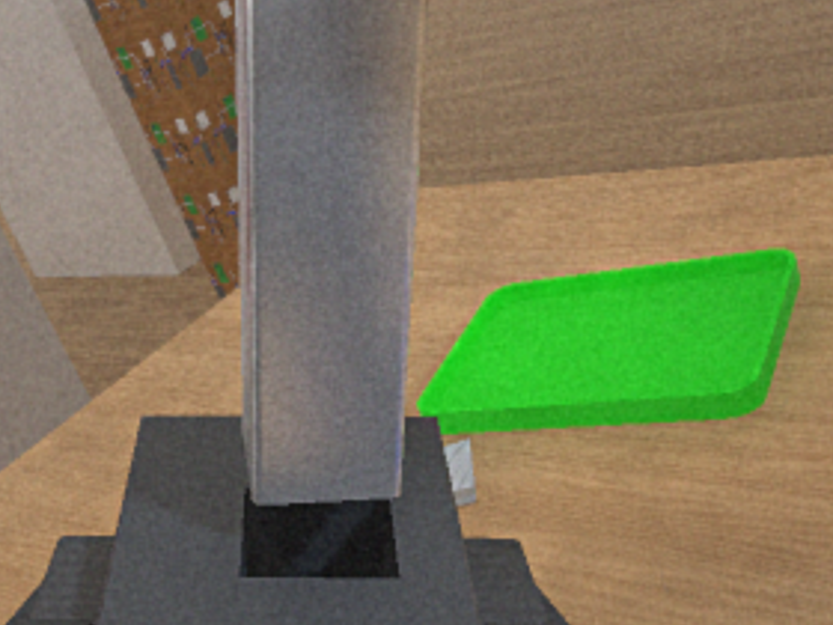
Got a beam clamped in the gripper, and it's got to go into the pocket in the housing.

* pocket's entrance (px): (318, 530)
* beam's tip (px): (318, 460)
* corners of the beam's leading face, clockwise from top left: (241, 427), (376, 420), (402, 497), (252, 505)
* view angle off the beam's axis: 57 deg
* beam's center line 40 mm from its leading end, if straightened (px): (325, 81)
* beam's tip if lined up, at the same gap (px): (318, 485)
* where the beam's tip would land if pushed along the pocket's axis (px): (317, 504)
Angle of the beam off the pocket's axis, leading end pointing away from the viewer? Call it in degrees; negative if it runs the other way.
0
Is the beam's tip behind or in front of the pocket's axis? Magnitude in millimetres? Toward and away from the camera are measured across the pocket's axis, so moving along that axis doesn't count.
behind, 4.7 mm
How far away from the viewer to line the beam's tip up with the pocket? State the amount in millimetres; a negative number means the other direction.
-4.7
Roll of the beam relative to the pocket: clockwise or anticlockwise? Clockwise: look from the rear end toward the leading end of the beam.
anticlockwise
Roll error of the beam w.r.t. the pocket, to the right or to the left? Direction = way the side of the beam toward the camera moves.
right
